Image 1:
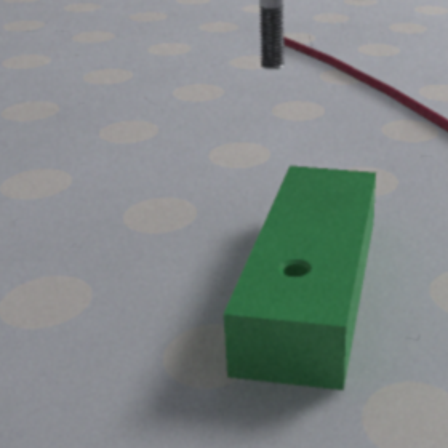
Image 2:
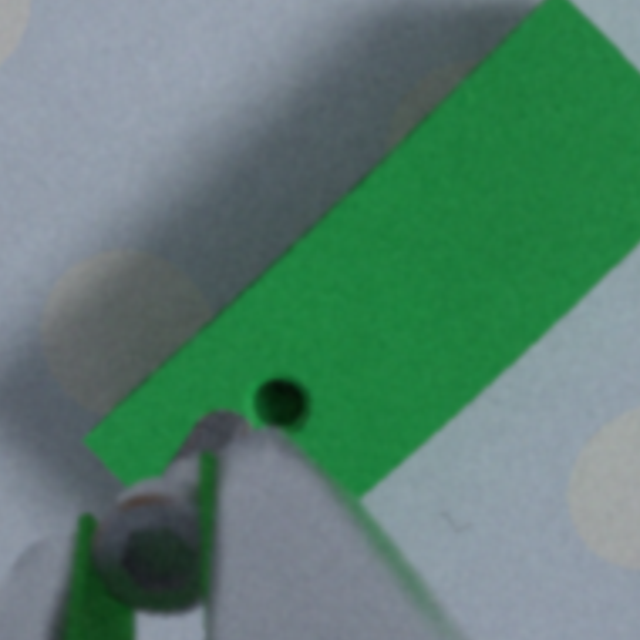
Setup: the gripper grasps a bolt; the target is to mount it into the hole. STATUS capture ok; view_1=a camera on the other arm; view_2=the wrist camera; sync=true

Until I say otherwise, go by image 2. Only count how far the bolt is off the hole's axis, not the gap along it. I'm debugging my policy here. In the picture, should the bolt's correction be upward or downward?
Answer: Downward
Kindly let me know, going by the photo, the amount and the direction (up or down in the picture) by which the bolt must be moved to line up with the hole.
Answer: Down, 9.0 mm
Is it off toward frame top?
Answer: Yes
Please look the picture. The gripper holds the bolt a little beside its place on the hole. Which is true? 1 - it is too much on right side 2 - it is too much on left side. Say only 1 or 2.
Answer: 1
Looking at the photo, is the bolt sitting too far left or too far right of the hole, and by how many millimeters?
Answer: Too far right, 0.9 mm
